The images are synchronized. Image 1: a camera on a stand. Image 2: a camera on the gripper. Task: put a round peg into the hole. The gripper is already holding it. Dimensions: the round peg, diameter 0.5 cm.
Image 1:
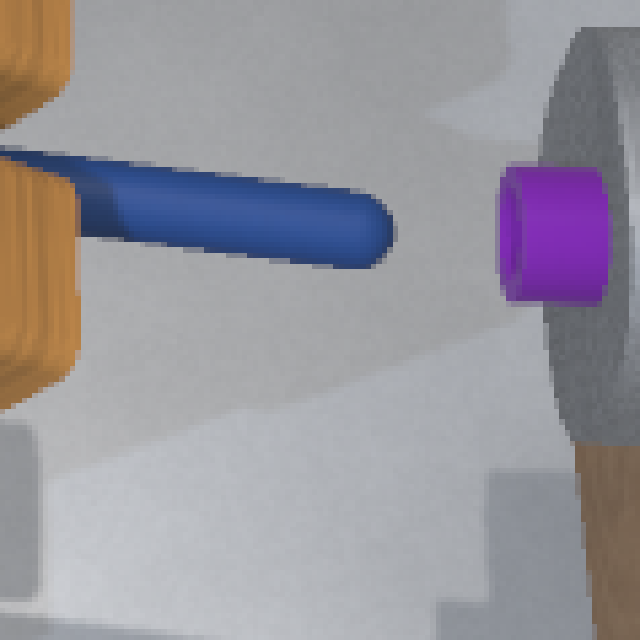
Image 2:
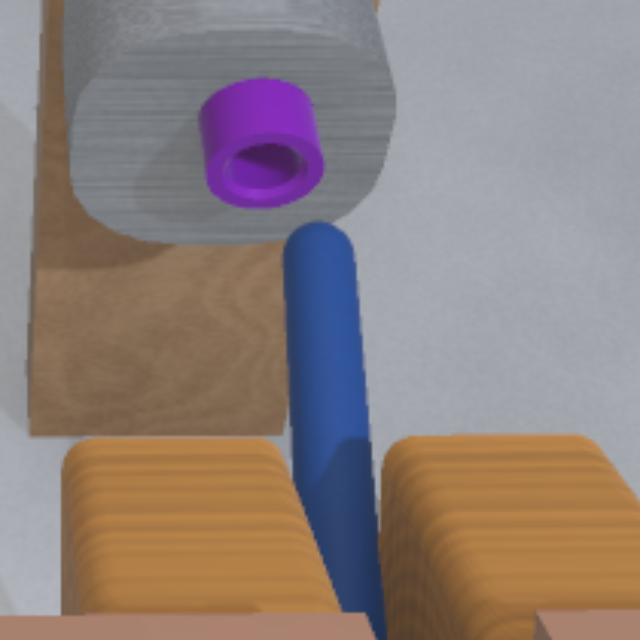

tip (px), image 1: (393, 235)
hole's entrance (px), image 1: (510, 233)
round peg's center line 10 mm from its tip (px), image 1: (235, 215)
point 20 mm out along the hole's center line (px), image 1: (198, 221)
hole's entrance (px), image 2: (264, 171)
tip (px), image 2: (316, 229)
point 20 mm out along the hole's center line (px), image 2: (304, 405)
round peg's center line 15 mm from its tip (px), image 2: (329, 417)
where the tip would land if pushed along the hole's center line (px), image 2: (299, 140)
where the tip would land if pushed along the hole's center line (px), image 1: (523, 240)

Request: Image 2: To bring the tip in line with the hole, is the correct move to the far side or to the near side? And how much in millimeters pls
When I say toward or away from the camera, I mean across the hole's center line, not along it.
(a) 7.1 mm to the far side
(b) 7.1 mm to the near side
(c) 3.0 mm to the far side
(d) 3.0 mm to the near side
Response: c

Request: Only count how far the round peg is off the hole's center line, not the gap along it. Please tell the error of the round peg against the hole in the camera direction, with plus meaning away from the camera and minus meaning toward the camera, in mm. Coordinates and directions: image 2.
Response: -3.0 mm

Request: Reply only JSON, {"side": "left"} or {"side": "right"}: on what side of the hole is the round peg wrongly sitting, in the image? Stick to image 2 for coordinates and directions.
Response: {"side": "right"}

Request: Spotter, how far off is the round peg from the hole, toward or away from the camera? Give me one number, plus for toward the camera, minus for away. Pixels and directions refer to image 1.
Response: +4.2 mm

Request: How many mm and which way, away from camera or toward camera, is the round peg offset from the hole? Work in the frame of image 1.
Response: 4.2 mm toward the camera.
